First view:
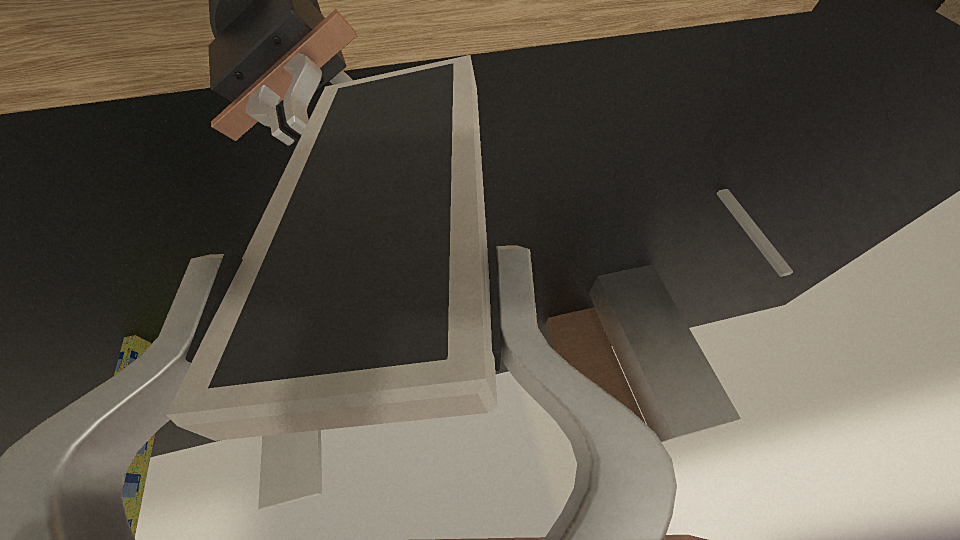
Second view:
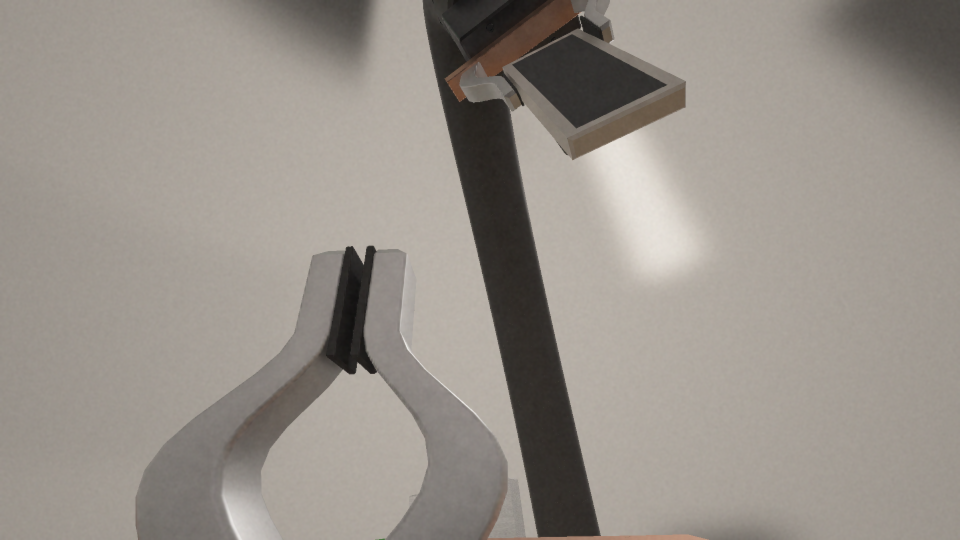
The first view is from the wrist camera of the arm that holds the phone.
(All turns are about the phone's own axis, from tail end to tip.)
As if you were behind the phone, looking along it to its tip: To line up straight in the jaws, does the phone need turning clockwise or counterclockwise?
Clockwise
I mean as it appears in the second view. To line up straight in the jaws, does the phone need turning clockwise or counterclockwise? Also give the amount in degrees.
9.1° counterclockwise
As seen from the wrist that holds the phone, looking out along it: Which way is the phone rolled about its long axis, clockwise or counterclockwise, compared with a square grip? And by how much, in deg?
9.1° counterclockwise
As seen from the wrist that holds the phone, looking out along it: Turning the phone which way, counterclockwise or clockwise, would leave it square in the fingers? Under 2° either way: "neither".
Clockwise
